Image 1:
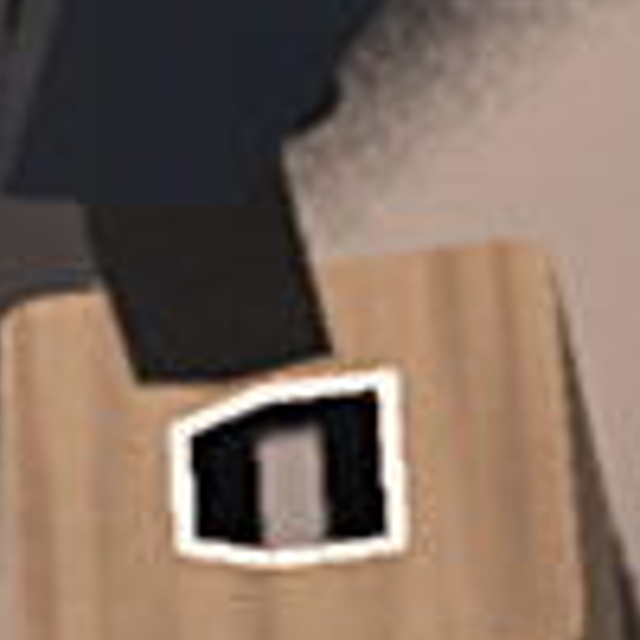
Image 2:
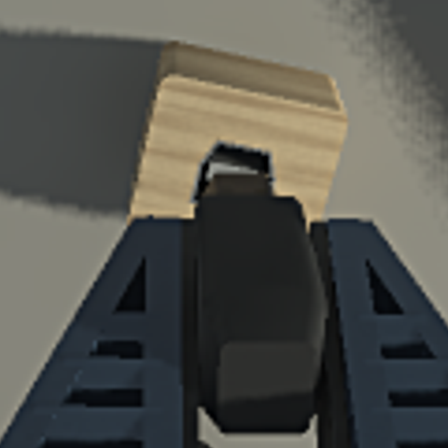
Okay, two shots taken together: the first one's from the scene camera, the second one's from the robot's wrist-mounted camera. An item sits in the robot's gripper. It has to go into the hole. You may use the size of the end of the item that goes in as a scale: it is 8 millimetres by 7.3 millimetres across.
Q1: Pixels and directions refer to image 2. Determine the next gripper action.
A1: Twist the item 11.1 deg clockwise, as seen from its back end. Shift the item 0.9 mm away from the camera. Then push it straight in.
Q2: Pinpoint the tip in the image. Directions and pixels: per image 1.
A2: x=216, y=315
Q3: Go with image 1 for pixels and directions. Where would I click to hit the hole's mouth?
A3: x=287, y=475
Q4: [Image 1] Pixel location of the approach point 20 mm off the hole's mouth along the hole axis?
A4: x=181, y=96
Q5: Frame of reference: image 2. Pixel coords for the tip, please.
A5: x=239, y=201
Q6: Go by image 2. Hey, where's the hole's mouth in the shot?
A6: x=235, y=178
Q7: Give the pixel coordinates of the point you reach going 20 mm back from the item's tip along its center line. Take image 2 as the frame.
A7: x=251, y=286
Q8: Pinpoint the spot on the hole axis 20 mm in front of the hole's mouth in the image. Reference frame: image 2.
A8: x=243, y=253
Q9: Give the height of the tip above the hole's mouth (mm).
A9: 9.0
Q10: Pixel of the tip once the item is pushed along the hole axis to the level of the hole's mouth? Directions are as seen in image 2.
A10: x=236, y=170
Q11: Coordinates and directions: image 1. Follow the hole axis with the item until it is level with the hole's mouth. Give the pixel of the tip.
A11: x=263, y=481
